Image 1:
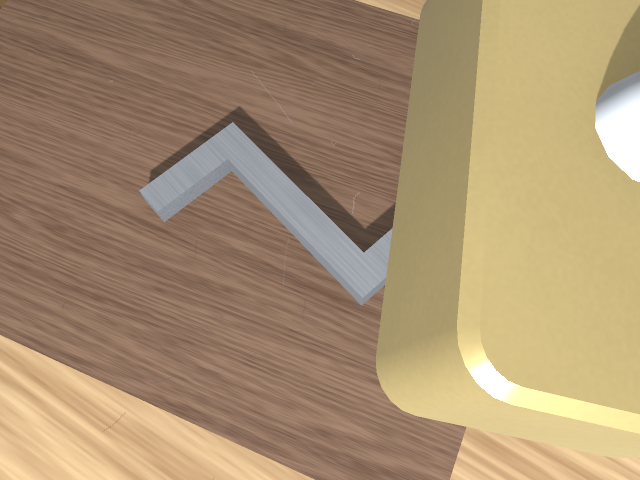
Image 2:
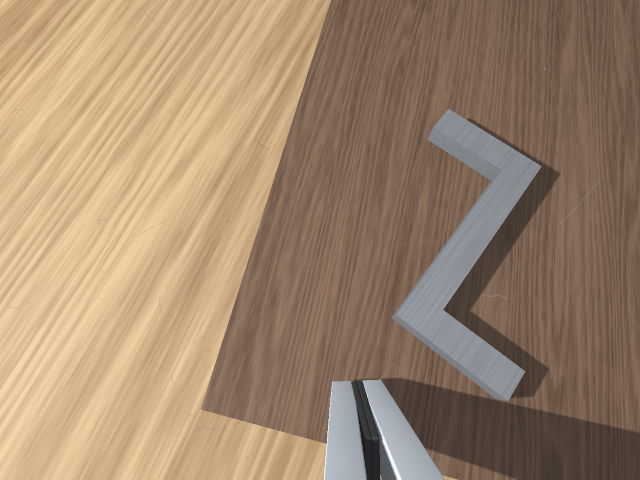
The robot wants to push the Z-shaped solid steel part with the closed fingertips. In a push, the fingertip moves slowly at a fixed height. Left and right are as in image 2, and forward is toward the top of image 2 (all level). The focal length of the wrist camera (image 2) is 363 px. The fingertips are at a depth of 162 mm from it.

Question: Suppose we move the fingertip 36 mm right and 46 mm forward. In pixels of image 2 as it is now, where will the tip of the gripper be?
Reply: (426, 297)

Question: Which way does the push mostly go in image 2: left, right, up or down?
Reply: up

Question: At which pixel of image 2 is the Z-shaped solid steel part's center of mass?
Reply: (469, 239)

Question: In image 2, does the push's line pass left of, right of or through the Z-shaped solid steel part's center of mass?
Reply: Through it

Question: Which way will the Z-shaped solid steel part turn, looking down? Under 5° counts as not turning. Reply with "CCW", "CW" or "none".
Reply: none

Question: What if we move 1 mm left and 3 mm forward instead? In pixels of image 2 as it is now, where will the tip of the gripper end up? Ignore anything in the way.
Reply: (355, 392)
